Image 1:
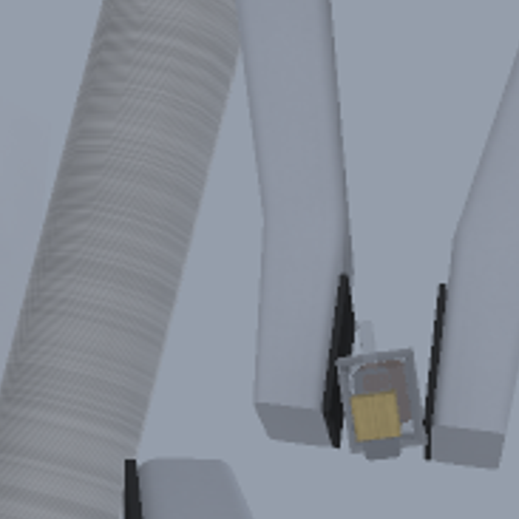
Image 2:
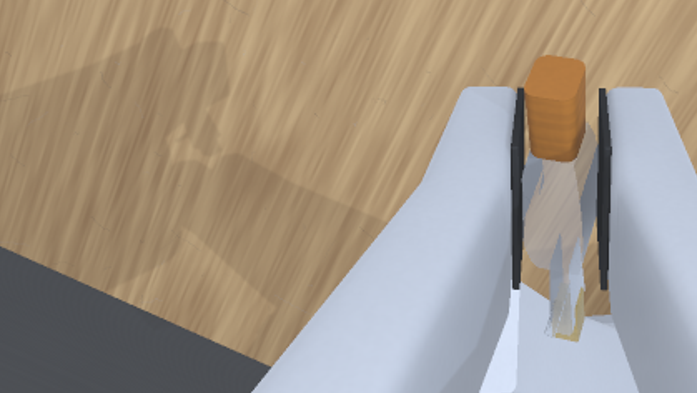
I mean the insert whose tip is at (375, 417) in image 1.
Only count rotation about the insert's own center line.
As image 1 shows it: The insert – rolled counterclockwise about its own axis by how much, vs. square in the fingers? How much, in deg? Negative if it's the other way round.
14.7

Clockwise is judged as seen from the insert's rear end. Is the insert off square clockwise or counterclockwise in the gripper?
Clockwise

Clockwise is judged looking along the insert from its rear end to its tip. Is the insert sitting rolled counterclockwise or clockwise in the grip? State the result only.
Clockwise

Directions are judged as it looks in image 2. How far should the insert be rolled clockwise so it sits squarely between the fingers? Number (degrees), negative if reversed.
-14.7
